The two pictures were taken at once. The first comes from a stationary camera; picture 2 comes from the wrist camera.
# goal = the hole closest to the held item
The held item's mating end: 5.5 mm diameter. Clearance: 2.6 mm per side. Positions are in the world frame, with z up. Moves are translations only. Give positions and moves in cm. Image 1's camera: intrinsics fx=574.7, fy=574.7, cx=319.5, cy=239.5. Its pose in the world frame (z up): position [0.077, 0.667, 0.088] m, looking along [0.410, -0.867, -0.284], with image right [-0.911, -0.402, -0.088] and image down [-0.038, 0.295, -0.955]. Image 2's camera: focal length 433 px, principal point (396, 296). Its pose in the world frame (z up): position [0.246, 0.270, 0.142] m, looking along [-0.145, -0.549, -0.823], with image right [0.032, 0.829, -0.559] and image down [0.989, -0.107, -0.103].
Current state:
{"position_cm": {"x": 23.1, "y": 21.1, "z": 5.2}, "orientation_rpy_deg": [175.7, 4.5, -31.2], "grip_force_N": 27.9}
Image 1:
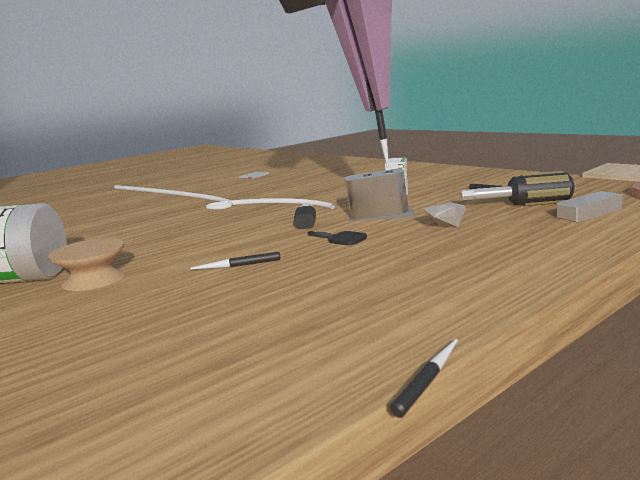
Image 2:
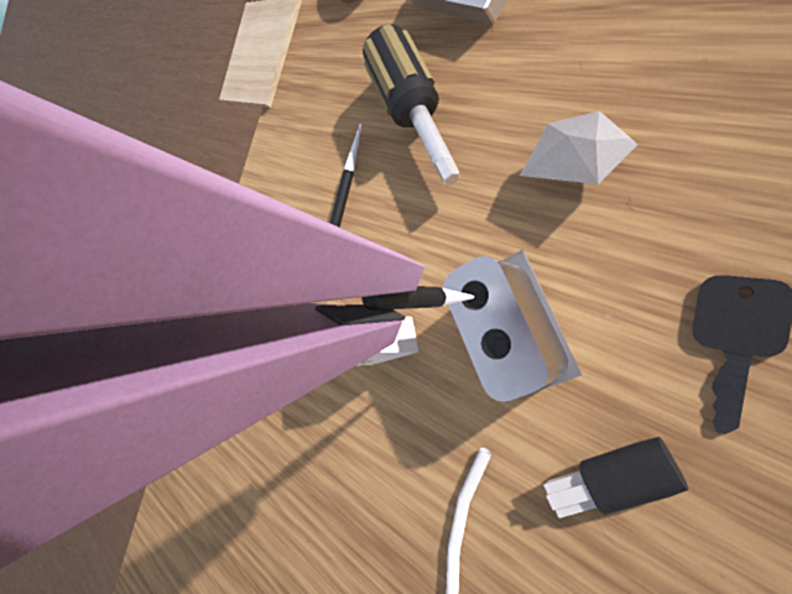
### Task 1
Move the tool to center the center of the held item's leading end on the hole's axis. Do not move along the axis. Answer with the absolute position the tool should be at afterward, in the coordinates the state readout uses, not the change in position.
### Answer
{"x": 23.0, "y": 21.1, "z": 5.2}
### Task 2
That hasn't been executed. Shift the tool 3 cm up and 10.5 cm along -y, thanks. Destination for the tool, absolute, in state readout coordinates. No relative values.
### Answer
{"x": 23.1, "y": 10.6, "z": 8.2}
